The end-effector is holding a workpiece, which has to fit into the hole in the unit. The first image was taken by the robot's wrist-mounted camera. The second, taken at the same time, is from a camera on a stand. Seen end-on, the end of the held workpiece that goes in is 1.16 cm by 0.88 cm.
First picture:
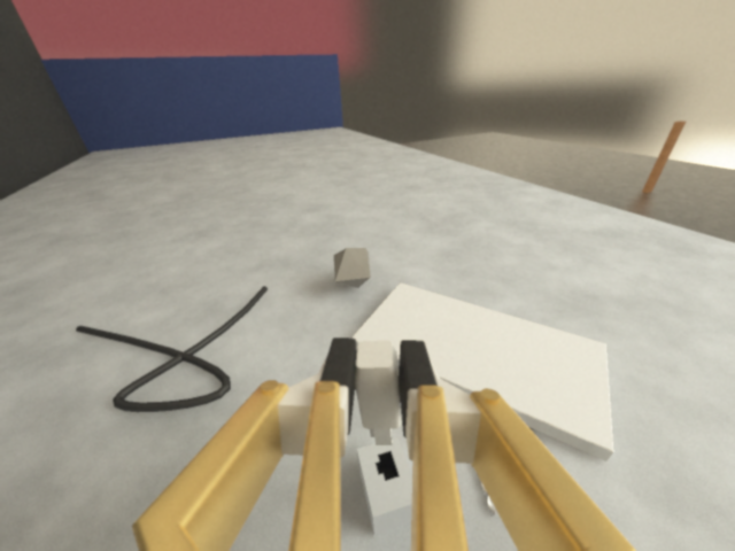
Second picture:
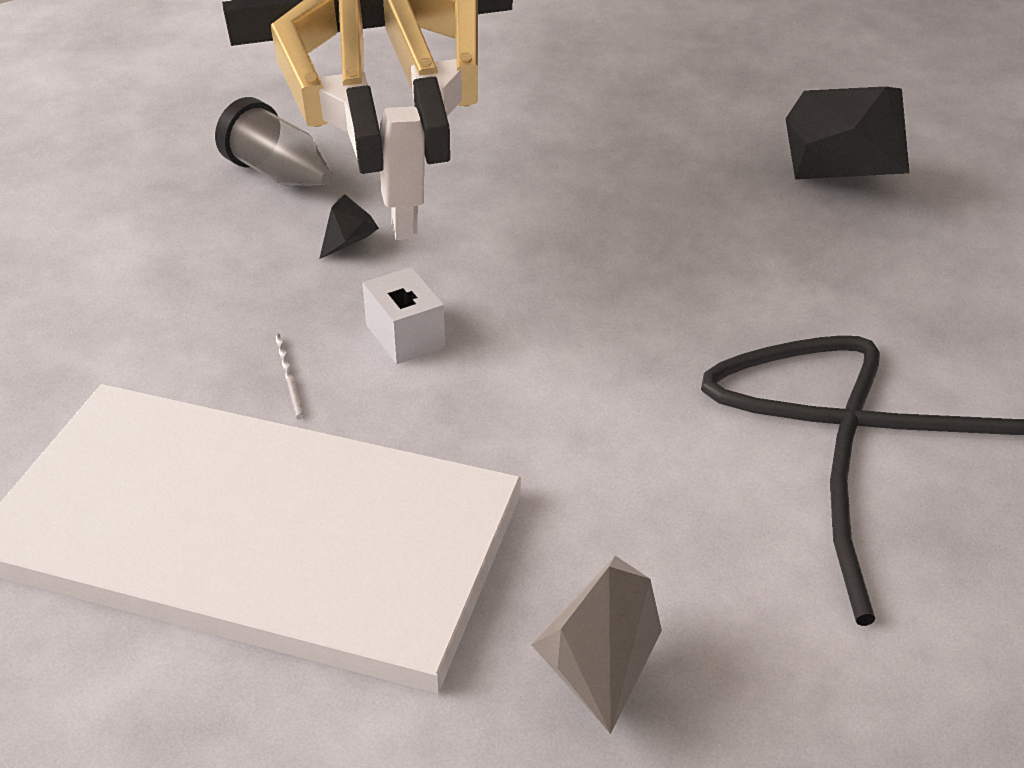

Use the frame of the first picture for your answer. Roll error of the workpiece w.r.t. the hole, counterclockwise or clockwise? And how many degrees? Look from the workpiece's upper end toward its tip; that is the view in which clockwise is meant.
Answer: 17° clockwise
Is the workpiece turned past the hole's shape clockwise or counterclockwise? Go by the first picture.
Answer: clockwise
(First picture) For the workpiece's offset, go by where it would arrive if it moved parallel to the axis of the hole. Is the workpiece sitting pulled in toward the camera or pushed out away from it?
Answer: Pulled in toward the camera, 1 mm.
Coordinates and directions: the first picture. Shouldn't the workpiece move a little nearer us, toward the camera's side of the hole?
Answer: No
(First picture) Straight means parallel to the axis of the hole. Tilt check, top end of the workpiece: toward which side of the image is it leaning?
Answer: Left
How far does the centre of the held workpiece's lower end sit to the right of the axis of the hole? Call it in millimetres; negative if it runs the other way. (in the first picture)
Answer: -2
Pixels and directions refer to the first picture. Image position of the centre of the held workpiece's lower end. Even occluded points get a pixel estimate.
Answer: (383, 431)
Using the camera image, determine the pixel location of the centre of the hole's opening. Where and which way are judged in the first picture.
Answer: (388, 465)
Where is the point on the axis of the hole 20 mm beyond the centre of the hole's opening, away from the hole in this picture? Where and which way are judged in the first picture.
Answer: (388, 443)
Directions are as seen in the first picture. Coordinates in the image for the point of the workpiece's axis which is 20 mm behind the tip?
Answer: (380, 404)
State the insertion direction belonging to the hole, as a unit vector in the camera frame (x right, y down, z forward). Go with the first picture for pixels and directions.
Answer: [0.04, 0.84, 0.55]
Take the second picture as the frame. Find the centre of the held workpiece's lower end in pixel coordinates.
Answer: (402, 231)
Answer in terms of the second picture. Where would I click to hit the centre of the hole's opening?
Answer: (401, 298)
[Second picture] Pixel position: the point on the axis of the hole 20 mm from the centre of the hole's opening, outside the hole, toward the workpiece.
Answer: (399, 257)
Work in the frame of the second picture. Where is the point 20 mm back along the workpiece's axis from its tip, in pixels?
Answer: (402, 185)
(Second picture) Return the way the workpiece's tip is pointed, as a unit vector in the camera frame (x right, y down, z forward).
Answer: [-0.06, 0.77, 0.63]
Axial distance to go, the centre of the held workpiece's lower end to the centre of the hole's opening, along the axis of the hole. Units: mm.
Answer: 31 mm
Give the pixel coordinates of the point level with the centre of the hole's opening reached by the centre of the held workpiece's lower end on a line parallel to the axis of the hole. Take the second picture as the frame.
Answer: (406, 296)
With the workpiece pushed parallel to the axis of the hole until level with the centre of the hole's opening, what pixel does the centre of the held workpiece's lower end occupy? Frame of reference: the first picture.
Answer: (384, 466)
